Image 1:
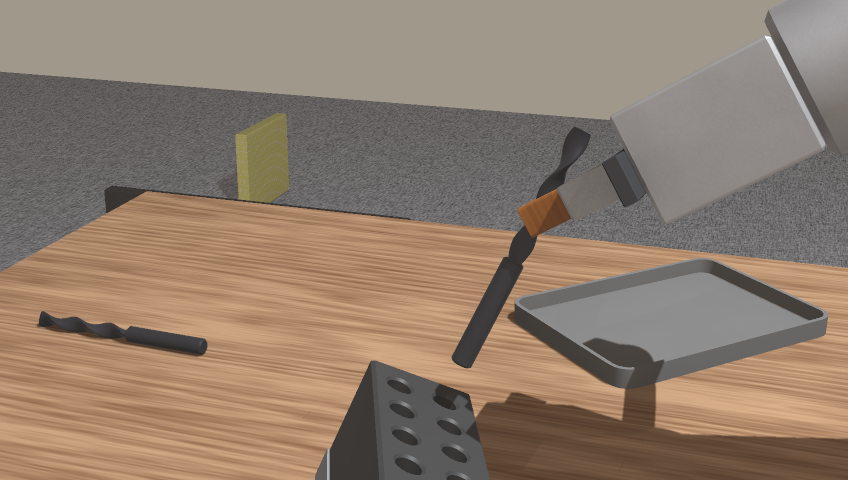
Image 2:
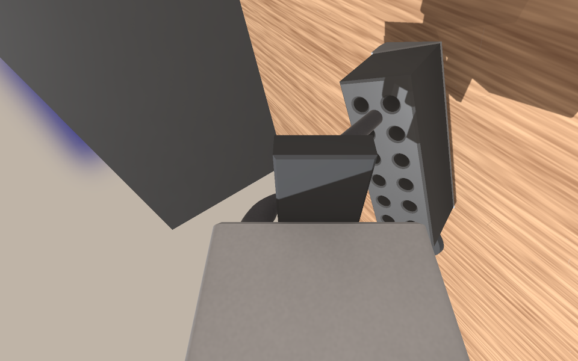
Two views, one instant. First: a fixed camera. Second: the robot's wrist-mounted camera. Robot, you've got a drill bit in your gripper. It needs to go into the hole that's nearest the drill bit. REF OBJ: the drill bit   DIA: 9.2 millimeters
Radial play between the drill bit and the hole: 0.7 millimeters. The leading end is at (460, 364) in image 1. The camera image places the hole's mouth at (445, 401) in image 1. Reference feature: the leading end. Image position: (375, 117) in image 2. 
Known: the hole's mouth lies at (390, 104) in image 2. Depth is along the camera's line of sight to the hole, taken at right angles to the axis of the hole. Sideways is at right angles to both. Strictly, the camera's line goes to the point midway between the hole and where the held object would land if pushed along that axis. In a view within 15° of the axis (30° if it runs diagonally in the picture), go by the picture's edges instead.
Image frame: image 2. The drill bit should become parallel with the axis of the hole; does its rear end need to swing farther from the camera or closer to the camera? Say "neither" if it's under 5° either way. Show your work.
Leading end at (375, 117)
50 mm back along its center line: (330, 156)
If it were straight, that would be at (327, 169)
The difference has a component of 10.4 px closer to the camera
At about 1.36 px/mm, that's 10.4 / 1.36 = 7.6 mm
Its rear end leans asin(7.6 / 50) = 9° that way, so its leading end points farther from the camera
Final answer: Farther
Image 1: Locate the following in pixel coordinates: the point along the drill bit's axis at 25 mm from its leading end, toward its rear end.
(488, 310)
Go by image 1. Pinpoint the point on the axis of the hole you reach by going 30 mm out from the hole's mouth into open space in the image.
(475, 339)
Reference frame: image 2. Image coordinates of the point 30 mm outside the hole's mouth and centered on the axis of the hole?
(366, 130)
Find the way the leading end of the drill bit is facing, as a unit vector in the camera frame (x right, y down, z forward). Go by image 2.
[0.58, -0.49, 0.65]
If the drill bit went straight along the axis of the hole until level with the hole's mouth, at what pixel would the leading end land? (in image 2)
(388, 102)
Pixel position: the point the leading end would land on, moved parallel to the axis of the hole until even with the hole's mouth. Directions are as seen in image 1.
(443, 399)
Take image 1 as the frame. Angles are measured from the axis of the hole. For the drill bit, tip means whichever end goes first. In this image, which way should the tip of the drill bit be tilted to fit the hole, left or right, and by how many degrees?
Right, 2 degrees
